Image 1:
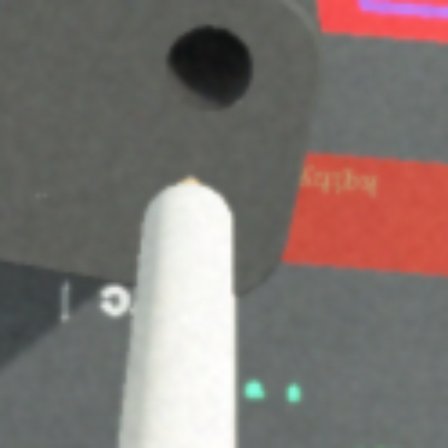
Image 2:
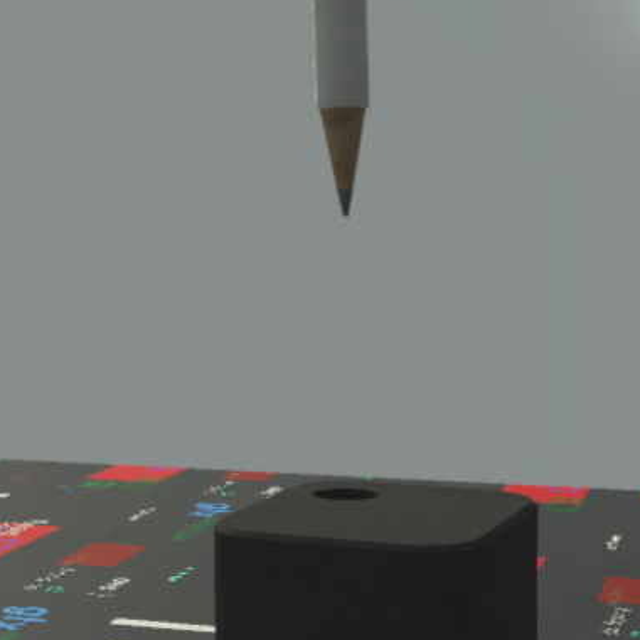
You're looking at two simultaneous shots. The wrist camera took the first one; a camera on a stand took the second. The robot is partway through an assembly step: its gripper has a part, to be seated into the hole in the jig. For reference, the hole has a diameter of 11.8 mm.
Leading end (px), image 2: (345, 216)
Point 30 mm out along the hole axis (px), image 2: (344, 326)
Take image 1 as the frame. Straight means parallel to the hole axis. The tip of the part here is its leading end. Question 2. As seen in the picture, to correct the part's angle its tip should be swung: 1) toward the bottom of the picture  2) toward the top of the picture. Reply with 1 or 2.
2
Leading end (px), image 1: (189, 179)
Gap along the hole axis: 50 mm
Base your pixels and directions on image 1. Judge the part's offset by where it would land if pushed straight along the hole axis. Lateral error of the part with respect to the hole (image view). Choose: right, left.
Left
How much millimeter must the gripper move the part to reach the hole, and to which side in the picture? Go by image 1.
2 mm to the right
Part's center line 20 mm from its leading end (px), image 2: (342, 101)
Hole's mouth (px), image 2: (345, 494)
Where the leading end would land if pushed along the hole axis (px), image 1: (197, 71)
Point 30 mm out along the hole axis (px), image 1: (205, 130)
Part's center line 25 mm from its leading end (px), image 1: (186, 243)
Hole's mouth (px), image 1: (209, 69)
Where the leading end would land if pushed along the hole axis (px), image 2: (345, 495)
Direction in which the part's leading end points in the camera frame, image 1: [0.00, -0.38, 0.93]
